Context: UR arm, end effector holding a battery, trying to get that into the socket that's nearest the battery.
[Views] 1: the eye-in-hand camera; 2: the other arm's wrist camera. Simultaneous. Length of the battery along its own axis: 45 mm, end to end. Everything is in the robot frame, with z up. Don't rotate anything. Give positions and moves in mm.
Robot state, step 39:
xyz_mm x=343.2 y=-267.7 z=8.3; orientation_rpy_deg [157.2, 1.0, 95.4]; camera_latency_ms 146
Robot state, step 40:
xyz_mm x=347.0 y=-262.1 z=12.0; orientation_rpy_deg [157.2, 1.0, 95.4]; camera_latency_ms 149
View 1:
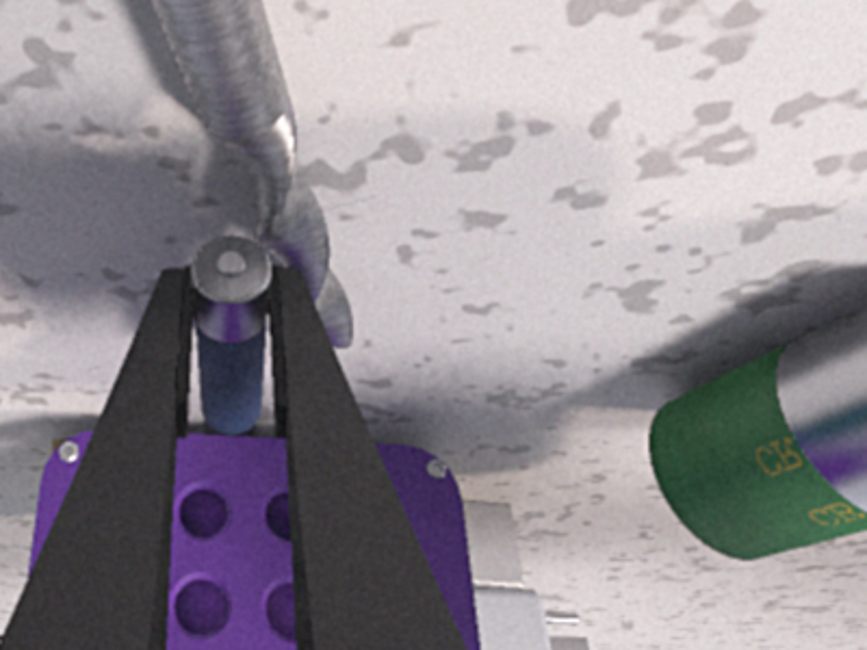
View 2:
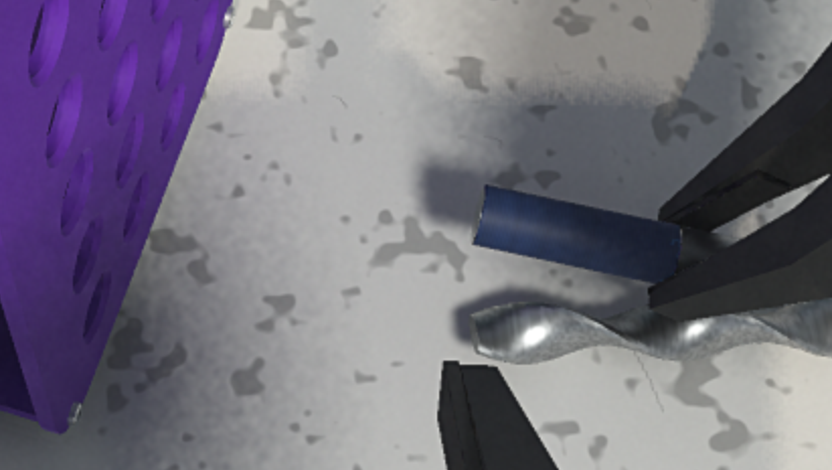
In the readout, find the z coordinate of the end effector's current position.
12.0
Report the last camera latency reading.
149 ms
